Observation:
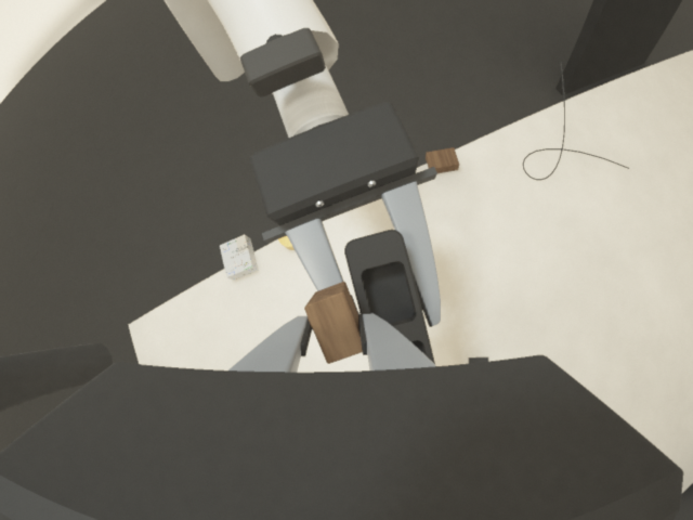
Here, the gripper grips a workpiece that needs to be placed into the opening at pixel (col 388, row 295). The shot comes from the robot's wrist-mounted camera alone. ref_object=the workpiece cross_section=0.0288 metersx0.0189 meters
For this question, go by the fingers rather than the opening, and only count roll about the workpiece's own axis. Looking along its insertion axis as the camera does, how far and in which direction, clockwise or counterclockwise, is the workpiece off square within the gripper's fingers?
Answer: It's 19° counterclockwise off square in the fingers.
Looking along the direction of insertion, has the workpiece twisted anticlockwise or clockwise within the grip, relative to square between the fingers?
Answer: anticlockwise
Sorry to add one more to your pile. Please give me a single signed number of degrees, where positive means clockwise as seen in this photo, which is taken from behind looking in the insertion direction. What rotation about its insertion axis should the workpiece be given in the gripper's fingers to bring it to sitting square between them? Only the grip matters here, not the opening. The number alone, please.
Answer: 19
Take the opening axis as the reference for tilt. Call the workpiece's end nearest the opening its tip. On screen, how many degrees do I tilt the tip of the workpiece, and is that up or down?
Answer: 6°, down
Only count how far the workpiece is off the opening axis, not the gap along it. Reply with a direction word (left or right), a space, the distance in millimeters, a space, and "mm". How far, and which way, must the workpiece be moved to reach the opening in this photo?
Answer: right 27.8 mm
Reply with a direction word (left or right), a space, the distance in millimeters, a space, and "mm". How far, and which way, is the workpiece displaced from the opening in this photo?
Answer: left 27.8 mm
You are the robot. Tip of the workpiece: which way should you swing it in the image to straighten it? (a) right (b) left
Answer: a
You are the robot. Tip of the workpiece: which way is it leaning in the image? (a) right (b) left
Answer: b
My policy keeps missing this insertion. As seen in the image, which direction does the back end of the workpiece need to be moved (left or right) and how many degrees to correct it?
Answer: Left, 4 degrees
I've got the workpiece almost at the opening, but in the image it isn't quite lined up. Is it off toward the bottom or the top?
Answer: bottom
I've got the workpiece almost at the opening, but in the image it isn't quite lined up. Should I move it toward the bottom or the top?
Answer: top
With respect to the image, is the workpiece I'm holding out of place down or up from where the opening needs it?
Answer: down
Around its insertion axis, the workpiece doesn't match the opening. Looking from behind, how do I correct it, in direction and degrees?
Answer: Clockwise by 6°
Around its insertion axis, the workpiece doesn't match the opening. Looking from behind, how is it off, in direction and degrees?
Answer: Counter-clockwise by 6°
